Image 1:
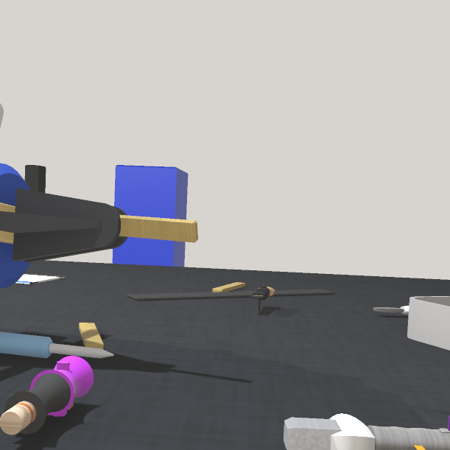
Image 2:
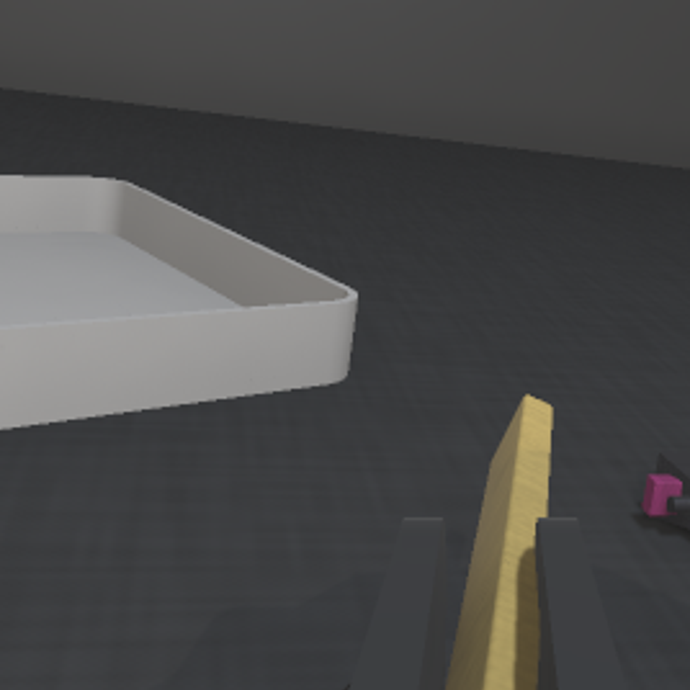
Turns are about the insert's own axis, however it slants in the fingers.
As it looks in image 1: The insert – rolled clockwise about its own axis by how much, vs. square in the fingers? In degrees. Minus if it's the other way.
-25

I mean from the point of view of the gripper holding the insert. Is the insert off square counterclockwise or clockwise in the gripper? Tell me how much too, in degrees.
Clockwise, 25°

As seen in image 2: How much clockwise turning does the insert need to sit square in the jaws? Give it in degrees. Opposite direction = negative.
-25

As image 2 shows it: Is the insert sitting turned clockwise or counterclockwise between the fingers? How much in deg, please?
Clockwise, 25°
